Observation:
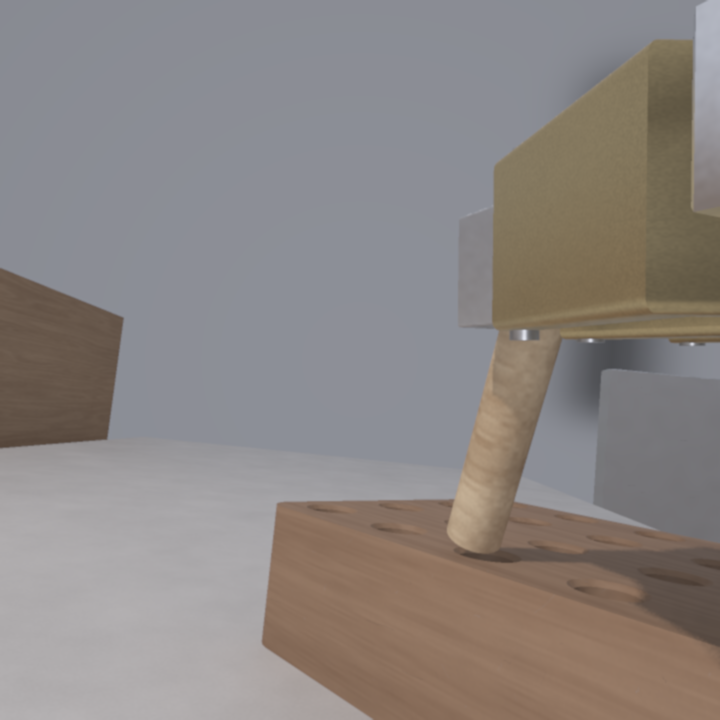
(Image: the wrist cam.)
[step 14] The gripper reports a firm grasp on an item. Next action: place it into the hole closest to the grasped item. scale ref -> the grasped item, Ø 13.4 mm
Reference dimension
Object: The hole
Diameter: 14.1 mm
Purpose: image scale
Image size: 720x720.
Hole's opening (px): x=487, y=554
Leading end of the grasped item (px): x=473, y=536
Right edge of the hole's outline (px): x=516, y=558
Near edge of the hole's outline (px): x=487, y=560
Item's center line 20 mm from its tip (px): x=494, y=464
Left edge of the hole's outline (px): x=458, y=550
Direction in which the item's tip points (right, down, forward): [-0.18, 0.93, 0.31]
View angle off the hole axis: 79°
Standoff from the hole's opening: 4.5 mm
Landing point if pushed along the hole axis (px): x=472, y=554
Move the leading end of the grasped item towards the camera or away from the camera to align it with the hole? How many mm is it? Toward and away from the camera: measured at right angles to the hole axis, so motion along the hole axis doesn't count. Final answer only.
3.4 mm away
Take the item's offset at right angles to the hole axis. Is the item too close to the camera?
Yes.
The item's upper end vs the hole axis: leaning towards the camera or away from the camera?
Towards
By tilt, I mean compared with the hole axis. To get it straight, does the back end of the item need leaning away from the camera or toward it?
Away from the camera
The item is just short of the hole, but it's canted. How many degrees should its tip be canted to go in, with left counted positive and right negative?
-10°
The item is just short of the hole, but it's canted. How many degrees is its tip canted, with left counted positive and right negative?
+10°
